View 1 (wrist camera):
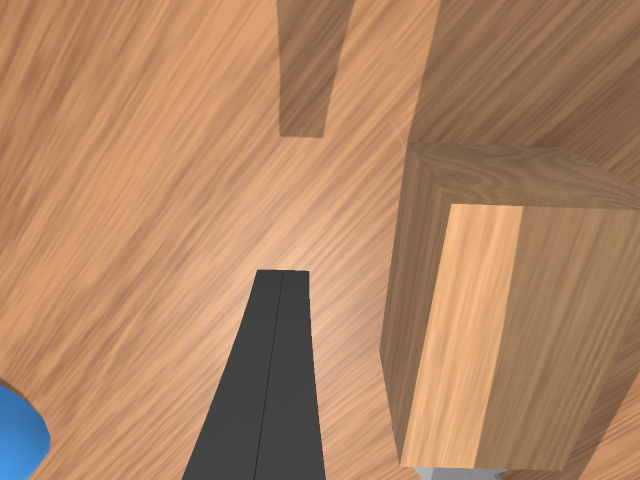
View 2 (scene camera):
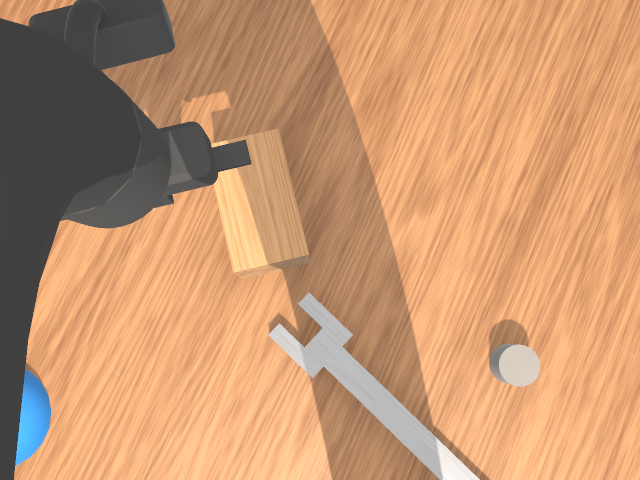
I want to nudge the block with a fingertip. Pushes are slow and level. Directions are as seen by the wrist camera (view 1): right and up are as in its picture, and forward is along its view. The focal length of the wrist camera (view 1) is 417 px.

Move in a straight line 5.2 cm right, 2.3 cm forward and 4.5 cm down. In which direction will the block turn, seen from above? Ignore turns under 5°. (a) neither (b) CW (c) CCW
c

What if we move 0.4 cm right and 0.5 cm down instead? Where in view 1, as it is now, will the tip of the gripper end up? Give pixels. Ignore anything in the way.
(297, 295)

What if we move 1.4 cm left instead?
(231, 278)
